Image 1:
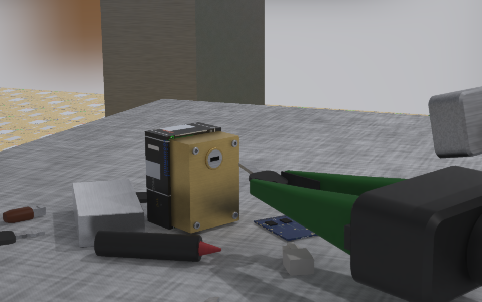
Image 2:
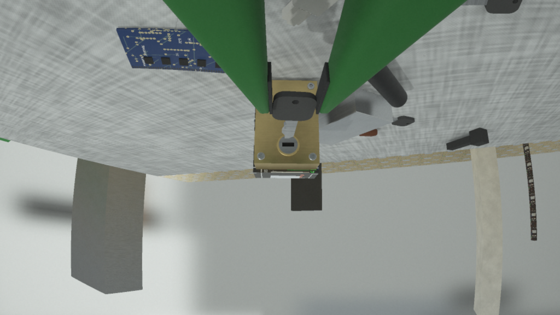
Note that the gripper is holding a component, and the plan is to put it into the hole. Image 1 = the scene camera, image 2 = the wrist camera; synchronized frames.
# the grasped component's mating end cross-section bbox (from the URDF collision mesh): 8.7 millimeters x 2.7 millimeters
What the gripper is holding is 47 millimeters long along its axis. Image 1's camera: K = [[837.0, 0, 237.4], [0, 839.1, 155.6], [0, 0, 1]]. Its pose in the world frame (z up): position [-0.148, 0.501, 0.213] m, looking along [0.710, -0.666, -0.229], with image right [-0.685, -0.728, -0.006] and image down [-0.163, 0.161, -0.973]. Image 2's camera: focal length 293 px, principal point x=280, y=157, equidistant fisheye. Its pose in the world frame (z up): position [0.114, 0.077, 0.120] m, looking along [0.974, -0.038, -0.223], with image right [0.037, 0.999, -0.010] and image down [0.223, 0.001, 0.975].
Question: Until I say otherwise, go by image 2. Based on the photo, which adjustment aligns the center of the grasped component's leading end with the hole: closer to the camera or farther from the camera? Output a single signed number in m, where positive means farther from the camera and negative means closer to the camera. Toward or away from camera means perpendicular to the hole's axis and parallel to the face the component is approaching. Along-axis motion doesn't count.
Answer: 0.0026

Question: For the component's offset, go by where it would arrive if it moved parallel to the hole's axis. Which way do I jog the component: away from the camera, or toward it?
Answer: away

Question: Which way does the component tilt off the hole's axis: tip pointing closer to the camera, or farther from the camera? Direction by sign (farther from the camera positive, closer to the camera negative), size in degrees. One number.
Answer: -13

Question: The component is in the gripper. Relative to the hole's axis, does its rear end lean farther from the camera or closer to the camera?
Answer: Farther

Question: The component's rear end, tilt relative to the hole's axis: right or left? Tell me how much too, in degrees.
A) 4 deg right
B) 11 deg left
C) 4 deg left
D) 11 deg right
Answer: A
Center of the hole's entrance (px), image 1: x=214, y=158
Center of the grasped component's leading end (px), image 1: x=240, y=161
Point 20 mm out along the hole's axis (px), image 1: x=231, y=163
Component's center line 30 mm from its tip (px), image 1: x=264, y=177
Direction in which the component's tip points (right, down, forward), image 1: [-0.57, -0.38, 0.73]
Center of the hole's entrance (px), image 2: x=288, y=144
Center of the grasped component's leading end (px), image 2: x=286, y=136
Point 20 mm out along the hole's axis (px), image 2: x=289, y=137
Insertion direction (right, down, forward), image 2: [-0.01, 0.22, 0.97]
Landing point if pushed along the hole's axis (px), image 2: x=285, y=147
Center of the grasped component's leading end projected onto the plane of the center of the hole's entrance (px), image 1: x=216, y=155

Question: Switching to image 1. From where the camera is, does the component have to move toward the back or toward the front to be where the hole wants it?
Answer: front

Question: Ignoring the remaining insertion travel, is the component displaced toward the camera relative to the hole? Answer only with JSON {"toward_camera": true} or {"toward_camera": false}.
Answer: {"toward_camera": false}
